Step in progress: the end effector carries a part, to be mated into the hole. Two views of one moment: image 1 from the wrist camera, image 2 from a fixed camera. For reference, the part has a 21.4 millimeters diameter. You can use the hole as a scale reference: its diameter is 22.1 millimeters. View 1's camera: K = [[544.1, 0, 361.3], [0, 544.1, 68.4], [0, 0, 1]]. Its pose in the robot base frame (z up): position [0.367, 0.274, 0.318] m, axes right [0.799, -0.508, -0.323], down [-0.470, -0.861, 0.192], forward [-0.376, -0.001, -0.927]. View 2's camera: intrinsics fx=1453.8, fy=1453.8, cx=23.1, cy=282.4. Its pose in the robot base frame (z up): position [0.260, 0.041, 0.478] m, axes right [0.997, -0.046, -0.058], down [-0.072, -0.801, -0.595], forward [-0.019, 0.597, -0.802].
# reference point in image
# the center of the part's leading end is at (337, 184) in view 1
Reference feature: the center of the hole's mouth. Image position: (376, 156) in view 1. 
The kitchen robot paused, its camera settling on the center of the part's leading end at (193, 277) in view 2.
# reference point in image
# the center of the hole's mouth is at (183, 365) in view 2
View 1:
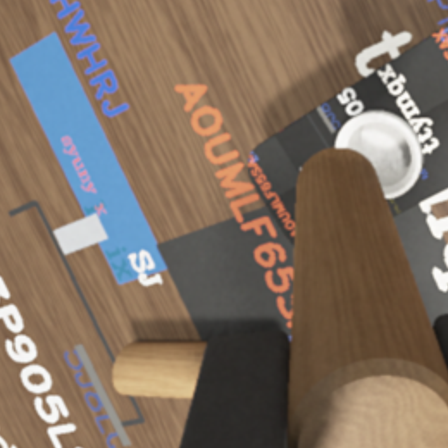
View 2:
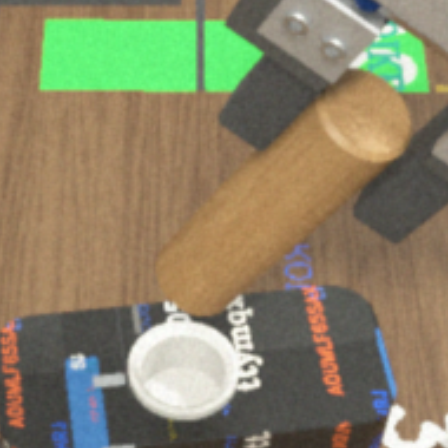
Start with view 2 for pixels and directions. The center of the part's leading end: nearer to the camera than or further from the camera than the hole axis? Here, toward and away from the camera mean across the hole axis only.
Further
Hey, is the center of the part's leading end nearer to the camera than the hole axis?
No
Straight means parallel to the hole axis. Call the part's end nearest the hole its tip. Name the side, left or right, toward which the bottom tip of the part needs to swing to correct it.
right
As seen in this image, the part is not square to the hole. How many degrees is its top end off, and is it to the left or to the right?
23 degrees, to the right
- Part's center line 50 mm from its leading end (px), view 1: (354, 296)
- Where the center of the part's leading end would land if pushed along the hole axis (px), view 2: (189, 353)
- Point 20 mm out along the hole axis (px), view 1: (355, 180)
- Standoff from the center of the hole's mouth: 33.1 mm
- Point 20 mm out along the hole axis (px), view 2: (185, 321)
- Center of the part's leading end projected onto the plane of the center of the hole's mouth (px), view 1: (375, 144)
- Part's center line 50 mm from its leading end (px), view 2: (293, 182)
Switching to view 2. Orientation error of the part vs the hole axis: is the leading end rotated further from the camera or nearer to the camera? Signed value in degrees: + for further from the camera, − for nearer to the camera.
9
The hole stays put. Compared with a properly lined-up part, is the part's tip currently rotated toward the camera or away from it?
The tip is rotated 9° away from the camera.
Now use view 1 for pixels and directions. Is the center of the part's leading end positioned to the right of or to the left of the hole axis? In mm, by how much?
Left, 0.3 mm
